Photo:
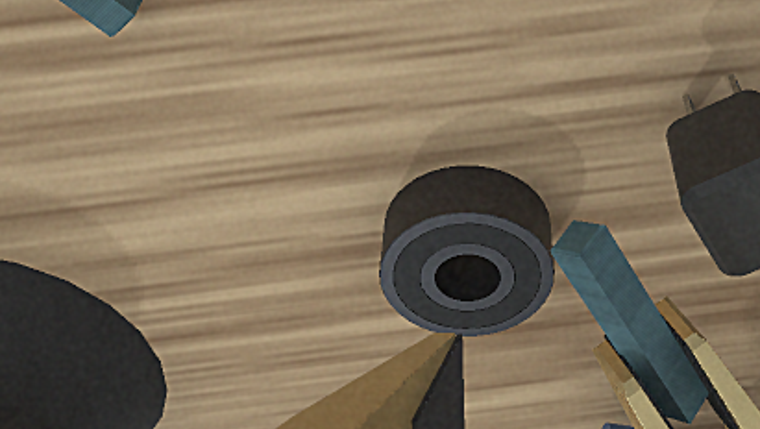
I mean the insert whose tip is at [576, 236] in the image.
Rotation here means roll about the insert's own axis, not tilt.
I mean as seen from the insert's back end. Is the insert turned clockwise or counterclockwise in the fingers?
Clockwise
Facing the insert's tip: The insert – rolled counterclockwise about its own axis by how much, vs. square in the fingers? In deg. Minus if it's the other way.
+28.4
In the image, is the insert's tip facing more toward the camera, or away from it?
Toward
